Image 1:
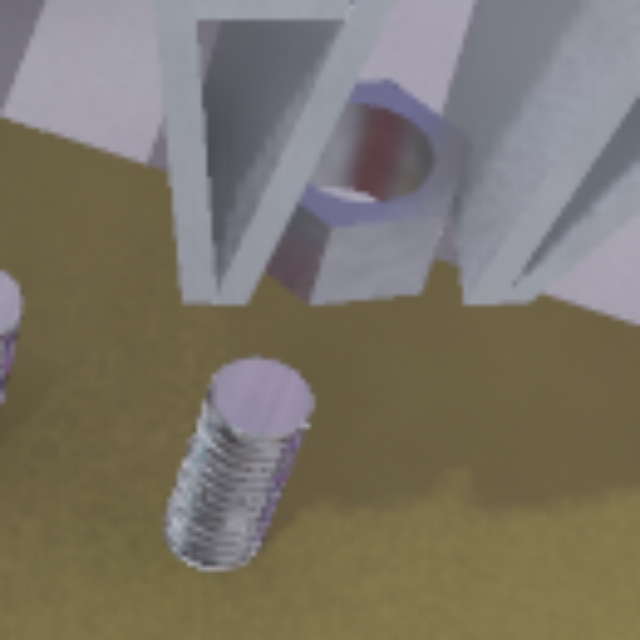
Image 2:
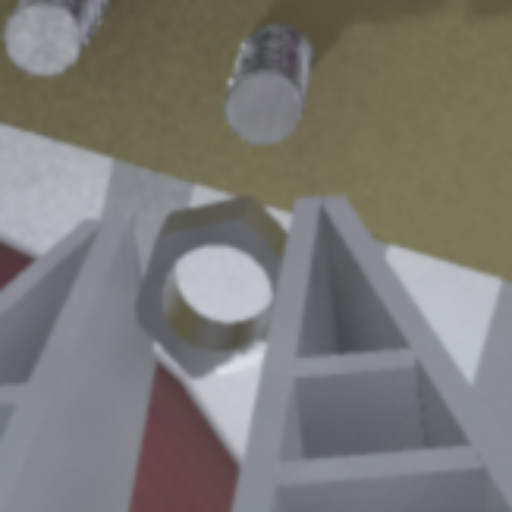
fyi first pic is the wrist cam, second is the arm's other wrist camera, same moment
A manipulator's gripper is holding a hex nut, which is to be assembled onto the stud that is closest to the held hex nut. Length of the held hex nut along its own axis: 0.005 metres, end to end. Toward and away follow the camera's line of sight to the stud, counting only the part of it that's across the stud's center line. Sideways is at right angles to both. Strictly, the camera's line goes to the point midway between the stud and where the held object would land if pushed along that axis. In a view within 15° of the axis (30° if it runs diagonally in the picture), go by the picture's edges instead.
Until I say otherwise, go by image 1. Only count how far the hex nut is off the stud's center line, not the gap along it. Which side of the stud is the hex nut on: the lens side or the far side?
the lens side
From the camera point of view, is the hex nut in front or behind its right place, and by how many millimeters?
In front, 4.8 mm
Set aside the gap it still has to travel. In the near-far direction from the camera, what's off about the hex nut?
It's too near the camera.
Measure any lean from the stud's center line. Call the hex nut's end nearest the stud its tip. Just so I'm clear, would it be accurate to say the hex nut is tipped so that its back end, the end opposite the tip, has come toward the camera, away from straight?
No
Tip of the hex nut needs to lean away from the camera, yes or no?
Yes
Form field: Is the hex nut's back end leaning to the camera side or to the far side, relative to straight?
The back end leans 4.4° to the far side.
